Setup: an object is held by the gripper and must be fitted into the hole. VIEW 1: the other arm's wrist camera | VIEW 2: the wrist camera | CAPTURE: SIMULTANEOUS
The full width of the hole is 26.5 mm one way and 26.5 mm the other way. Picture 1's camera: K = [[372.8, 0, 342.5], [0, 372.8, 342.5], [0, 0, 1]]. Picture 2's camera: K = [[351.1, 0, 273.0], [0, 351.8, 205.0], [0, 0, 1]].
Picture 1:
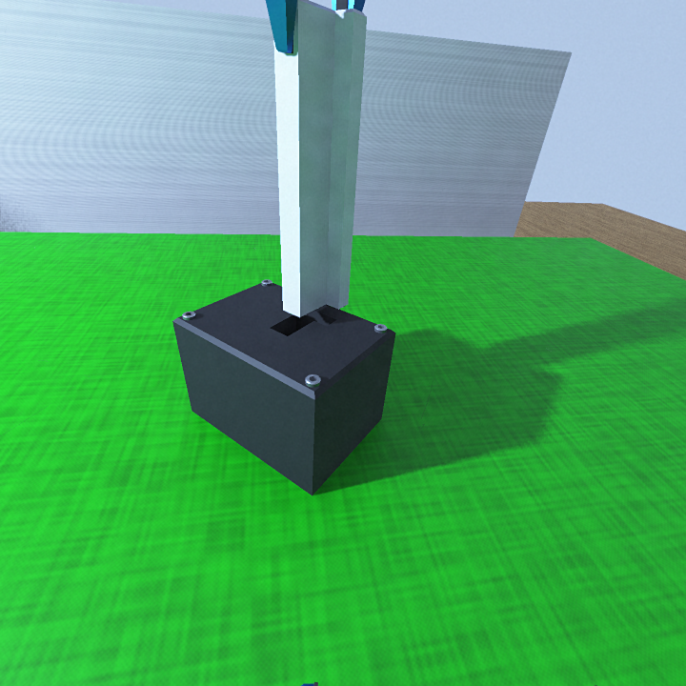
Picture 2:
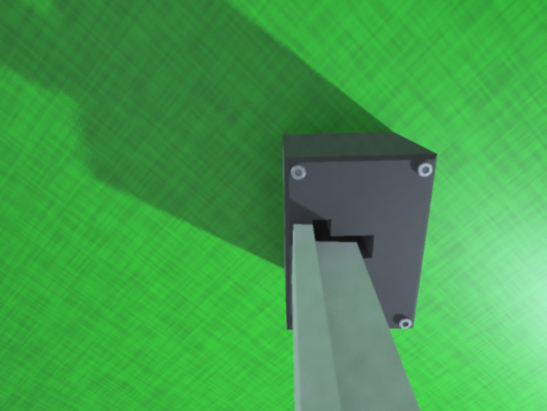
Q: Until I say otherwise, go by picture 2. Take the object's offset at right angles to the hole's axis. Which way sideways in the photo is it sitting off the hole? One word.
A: left

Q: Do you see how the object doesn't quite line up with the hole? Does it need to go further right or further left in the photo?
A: It needs to go further right.

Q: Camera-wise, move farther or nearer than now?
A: Farther

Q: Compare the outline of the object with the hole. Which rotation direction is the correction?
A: Counterclockwise

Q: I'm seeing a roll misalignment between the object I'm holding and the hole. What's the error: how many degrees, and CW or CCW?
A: 2° CW

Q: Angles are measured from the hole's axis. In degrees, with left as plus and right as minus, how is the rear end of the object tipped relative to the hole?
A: +2°

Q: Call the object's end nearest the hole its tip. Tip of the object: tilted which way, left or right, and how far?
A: 2° to the right
